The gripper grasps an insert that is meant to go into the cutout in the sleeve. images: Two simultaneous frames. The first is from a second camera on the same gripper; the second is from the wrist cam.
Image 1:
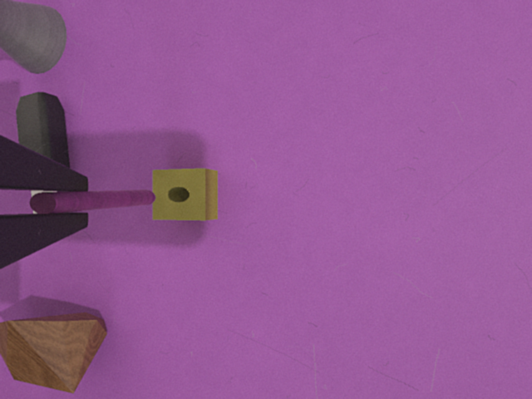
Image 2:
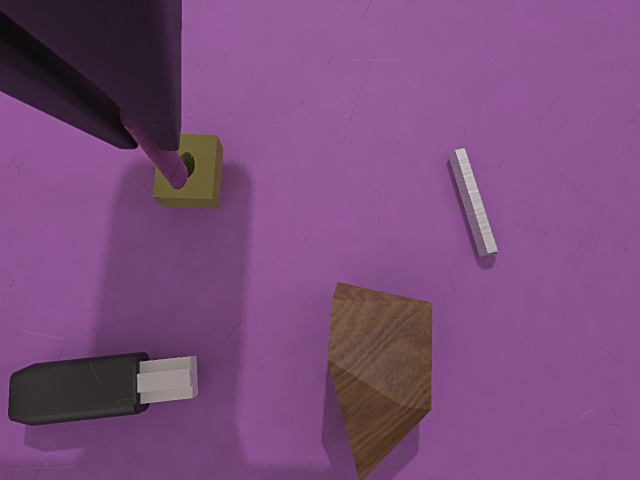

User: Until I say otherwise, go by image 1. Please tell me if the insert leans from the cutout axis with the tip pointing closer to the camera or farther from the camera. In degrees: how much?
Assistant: Closer, 1°

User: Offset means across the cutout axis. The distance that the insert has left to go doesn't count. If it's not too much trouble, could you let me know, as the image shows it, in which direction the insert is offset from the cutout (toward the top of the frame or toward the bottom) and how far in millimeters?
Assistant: Toward the bottom of the frame, 1.3 mm

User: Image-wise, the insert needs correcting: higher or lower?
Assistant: Higher

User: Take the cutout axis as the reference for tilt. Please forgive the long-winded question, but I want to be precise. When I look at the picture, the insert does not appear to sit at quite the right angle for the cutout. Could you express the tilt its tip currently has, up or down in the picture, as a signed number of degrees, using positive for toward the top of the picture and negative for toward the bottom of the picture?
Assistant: +3°

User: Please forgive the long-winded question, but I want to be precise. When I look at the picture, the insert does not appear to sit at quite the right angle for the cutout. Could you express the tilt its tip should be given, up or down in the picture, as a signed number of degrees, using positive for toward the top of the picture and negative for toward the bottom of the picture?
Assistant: -3°

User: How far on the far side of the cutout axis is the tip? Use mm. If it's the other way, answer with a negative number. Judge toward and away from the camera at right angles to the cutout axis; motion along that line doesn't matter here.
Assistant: 7.2
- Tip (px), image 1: (145, 197)
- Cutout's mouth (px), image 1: (178, 194)
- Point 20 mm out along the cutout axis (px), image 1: (144, 193)
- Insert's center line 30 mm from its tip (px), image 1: (75, 201)
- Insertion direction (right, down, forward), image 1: [0.31, 0.00, 0.95]
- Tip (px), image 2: (178, 175)
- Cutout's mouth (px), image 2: (185, 165)
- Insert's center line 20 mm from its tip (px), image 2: (159, 148)
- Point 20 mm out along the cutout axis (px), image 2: (166, 137)
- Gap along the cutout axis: 9.7 mm
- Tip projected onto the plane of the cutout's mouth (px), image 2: (187, 187)
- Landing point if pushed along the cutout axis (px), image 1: (161, 197)

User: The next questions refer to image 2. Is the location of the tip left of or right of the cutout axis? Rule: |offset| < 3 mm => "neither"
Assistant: neither

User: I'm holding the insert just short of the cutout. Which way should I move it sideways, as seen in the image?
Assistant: Left.
